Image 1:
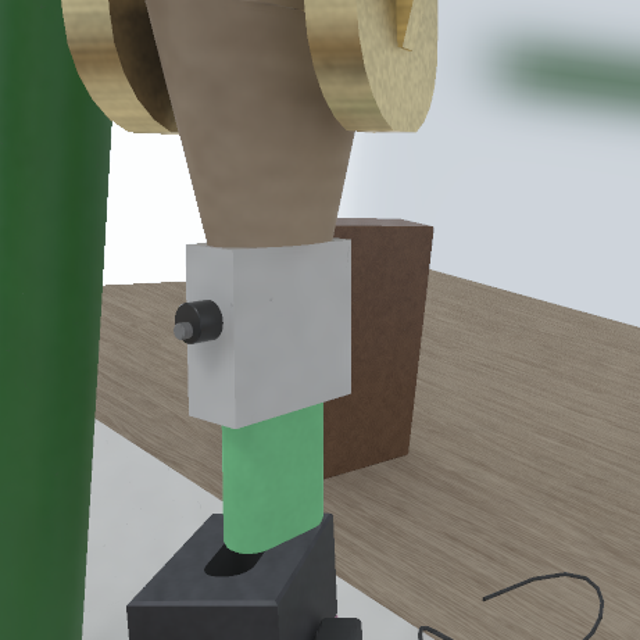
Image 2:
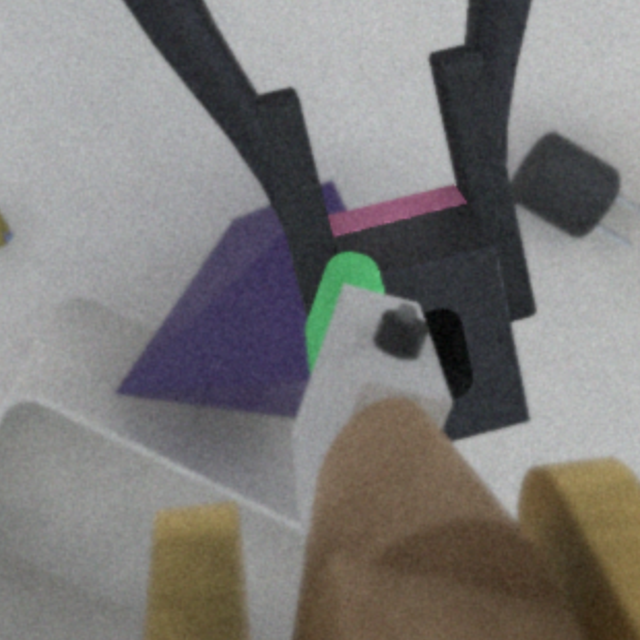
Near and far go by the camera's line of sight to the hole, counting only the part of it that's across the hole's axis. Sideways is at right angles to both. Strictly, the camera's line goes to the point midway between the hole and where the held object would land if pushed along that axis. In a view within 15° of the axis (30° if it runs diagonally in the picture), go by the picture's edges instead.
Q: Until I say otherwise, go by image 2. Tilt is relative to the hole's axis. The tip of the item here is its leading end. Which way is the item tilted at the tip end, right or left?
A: Right
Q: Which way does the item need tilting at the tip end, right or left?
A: Left
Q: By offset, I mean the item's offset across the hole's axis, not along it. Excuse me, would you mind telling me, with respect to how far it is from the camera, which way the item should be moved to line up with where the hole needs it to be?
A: Farther from the camera
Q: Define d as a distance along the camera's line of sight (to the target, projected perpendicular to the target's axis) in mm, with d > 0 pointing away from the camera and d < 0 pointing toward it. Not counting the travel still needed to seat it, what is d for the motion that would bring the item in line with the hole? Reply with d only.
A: 15.5
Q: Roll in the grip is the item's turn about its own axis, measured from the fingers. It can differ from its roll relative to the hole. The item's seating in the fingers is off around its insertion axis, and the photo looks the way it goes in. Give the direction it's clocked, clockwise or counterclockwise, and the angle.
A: clockwise, 21°
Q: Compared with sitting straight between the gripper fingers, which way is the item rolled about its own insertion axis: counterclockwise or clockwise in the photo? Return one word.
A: clockwise
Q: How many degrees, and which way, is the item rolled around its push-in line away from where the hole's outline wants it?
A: 31° clockwise.
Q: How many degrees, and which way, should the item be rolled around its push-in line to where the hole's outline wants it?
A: 31° counterclockwise.
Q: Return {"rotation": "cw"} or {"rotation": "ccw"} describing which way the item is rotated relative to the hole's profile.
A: {"rotation": "cw"}
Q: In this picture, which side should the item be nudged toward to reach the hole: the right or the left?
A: It should be nudged toward the right.
